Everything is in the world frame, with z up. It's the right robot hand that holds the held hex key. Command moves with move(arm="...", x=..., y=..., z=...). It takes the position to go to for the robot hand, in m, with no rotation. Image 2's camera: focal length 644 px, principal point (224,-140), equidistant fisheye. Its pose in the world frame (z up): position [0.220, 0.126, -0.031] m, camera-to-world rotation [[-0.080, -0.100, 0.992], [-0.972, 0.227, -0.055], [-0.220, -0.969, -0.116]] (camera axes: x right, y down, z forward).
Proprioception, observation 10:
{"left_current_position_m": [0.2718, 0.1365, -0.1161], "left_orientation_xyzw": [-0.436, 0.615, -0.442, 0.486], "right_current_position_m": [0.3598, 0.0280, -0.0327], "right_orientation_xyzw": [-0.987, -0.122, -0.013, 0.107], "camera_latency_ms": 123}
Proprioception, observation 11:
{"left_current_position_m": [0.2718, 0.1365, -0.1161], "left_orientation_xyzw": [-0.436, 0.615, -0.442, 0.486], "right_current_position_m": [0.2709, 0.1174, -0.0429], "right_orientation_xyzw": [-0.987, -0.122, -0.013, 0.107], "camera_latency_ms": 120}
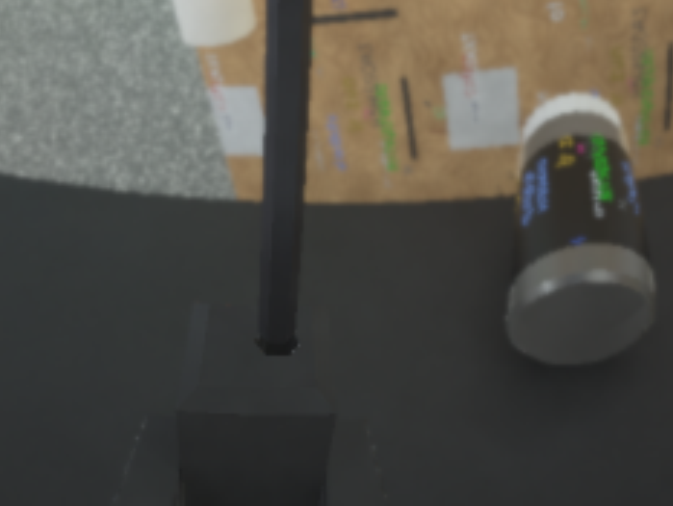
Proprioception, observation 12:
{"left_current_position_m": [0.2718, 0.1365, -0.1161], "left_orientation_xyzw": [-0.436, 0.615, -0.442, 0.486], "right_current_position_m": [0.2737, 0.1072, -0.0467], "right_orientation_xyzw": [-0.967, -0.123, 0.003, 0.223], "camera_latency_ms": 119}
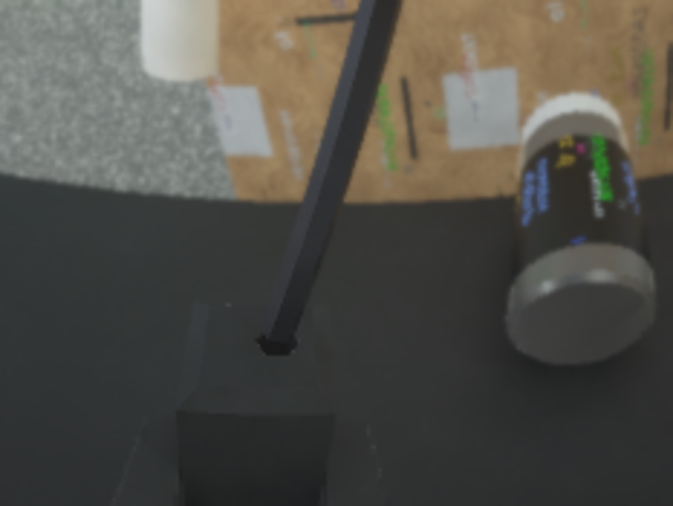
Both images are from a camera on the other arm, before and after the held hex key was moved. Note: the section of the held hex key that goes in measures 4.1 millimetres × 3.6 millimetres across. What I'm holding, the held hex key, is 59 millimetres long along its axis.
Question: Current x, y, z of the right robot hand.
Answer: [0.2737, 0.1072, -0.0467]
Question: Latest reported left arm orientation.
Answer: [-0.436, 0.615, -0.442, 0.486]
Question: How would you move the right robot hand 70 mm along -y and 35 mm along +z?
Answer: move(arm="right", x=0.2737, y=0.0372, z=-0.0117)
